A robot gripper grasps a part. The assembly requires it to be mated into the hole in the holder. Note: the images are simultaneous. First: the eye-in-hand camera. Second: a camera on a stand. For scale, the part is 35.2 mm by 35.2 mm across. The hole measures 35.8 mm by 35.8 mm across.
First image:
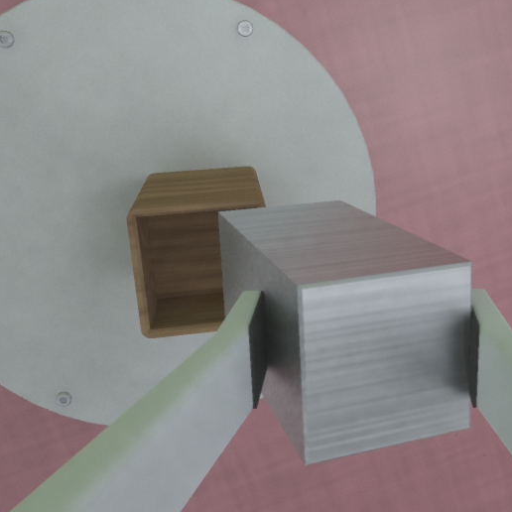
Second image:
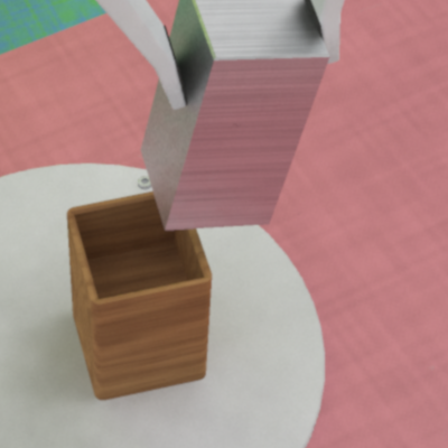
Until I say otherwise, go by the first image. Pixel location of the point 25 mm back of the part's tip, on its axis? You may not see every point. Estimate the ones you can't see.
[310, 290]
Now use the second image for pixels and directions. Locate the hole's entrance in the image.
[138, 243]
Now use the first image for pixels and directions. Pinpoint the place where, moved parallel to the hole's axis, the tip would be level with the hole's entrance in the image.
[278, 249]
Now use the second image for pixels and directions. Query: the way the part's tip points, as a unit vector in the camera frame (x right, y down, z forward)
[-0.14, 0.66, 0.74]
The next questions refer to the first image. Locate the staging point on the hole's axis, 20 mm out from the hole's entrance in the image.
[201, 291]
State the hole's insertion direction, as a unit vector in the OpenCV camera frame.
[-0.18, -0.24, 0.95]
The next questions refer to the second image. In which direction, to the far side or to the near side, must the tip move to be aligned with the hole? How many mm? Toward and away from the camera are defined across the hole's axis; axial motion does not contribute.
10.5 mm to the near side
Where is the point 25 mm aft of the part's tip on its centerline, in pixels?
[219, 135]
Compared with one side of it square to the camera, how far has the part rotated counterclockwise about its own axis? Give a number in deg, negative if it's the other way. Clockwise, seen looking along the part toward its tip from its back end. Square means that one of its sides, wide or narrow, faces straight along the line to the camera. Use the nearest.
27
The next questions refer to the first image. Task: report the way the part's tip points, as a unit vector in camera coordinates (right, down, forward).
[-0.36, -0.19, 0.91]
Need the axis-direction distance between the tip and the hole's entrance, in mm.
17.5
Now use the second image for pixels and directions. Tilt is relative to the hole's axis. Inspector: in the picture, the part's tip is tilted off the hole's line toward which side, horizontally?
Left
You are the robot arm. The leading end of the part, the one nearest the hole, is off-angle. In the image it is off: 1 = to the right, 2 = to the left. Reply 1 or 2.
2
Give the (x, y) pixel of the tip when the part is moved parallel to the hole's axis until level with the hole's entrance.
[201, 220]
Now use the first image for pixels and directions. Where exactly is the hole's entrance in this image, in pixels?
[203, 269]
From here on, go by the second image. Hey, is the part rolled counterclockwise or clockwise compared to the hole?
Clockwise
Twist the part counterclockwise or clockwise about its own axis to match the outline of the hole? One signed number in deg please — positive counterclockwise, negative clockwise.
2
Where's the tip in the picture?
[203, 188]
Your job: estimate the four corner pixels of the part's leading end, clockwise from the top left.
[142, 152], [238, 148], [266, 224], [166, 230]
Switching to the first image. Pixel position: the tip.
[283, 266]
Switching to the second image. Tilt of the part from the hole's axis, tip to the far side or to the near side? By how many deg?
5 deg to the near side
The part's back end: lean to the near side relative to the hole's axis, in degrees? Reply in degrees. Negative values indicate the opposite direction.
-5
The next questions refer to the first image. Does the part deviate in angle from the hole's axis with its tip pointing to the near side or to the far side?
Far side
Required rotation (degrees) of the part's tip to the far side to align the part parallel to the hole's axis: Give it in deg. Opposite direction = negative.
-2
